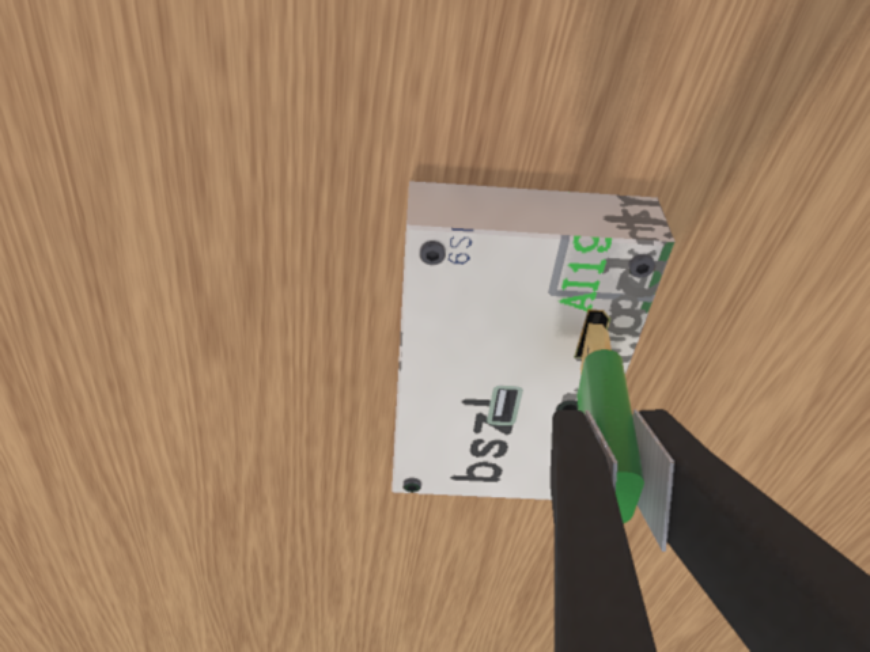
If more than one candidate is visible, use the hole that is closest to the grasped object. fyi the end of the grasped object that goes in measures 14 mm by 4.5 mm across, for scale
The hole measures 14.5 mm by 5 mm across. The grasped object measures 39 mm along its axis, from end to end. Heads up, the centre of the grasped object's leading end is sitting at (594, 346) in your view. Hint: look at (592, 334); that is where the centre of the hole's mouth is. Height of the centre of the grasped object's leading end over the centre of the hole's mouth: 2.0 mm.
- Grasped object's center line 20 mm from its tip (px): (604, 417)
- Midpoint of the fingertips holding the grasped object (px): (608, 449)
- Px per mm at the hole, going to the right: 4.6
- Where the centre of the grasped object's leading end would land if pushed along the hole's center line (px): (593, 340)

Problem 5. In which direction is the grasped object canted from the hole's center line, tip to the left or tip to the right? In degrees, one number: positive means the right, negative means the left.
2.9

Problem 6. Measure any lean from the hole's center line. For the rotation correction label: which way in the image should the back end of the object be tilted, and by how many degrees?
Right, 2.9°

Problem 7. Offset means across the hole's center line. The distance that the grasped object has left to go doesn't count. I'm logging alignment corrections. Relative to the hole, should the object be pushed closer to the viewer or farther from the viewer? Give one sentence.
It should be pushed closer to the viewer.

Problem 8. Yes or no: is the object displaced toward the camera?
No
